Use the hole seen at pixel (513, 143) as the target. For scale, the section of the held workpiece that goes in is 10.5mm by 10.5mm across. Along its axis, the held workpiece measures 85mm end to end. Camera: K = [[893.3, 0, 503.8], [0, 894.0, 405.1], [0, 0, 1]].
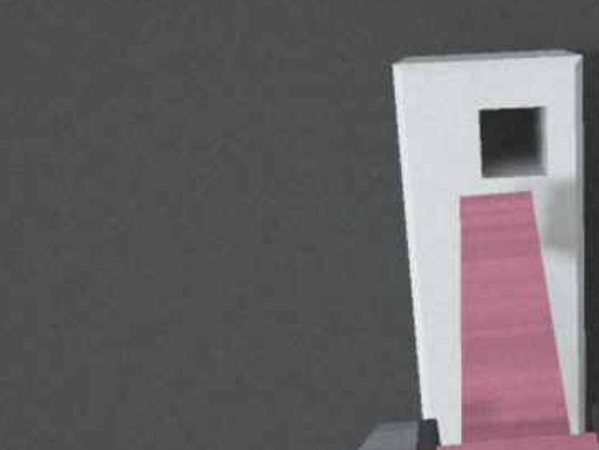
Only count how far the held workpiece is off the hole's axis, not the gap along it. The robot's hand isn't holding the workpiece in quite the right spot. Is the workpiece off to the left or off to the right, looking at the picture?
It's off to the left.
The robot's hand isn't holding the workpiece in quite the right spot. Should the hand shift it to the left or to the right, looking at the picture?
It should shift it to the right.
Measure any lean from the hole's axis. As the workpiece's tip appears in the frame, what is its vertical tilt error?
Tip tilted up
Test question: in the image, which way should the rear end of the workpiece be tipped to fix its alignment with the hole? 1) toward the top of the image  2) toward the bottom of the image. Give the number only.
1
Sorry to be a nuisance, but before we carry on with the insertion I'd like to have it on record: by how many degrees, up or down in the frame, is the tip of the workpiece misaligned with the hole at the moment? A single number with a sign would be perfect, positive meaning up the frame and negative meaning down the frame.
+14°
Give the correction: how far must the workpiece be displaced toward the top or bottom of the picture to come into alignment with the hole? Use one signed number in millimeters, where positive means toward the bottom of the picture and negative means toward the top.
-10.4 mm
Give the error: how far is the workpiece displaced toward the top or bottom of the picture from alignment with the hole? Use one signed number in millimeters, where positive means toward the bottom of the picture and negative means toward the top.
+10.4 mm
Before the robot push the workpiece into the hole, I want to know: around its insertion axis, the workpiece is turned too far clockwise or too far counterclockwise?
Too far counterclockwise
